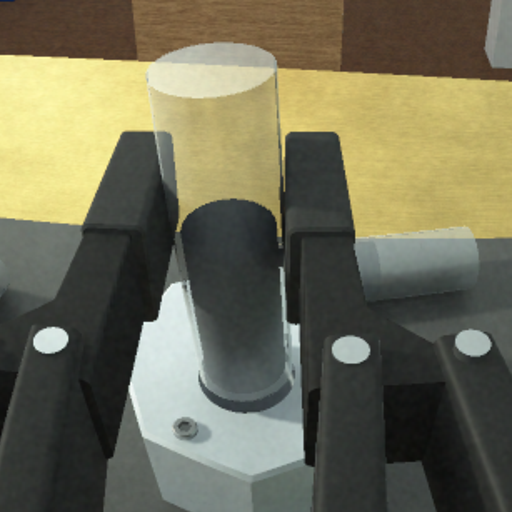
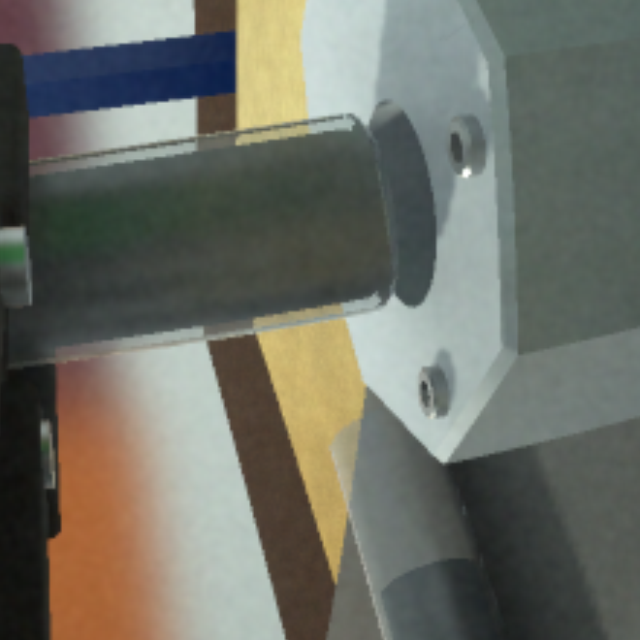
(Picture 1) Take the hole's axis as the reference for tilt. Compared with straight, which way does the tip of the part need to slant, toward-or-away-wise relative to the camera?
Away from the camera

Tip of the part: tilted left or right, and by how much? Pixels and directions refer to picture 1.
Right by 2.6°
